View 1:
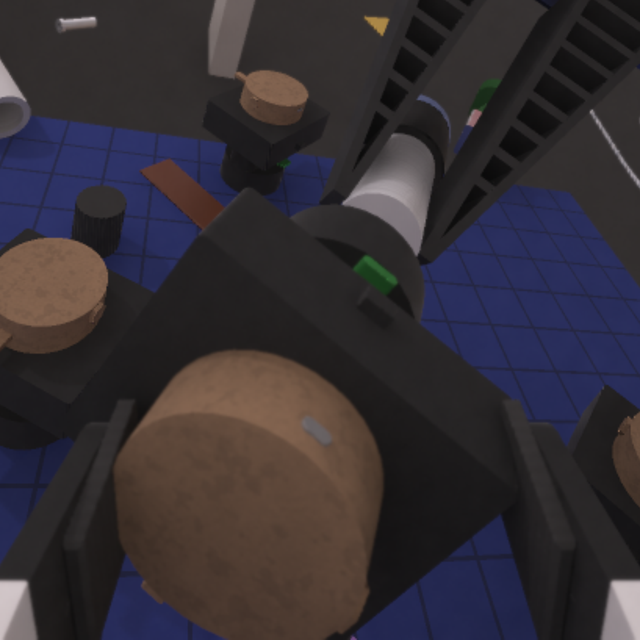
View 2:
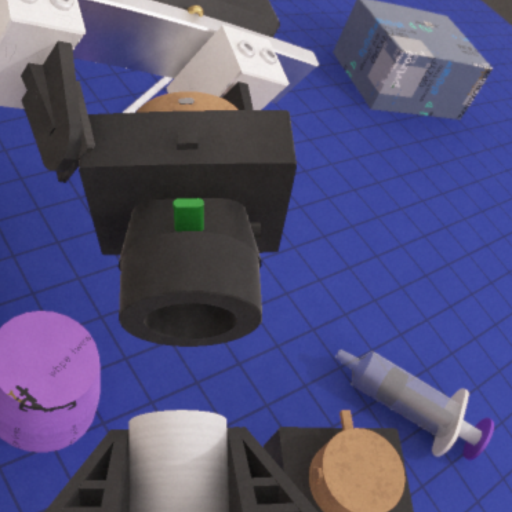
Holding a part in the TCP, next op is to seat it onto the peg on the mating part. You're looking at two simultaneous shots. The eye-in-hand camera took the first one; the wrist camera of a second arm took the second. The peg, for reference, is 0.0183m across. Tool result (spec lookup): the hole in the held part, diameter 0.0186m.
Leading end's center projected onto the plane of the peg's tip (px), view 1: x=363, y=228
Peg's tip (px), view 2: x=177, y=422
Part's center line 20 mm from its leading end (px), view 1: x=310, y=352
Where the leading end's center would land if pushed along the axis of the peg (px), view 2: x=193, y=423
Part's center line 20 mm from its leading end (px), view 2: x=189, y=235
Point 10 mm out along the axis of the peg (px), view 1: x=368, y=258
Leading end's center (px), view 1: x=342, y=280
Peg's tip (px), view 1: x=376, y=234
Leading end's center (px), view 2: x=190, y=322
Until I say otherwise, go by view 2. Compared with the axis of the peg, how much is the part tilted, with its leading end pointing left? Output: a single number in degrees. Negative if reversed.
+1
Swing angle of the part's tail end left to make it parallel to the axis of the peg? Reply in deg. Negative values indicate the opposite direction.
+1
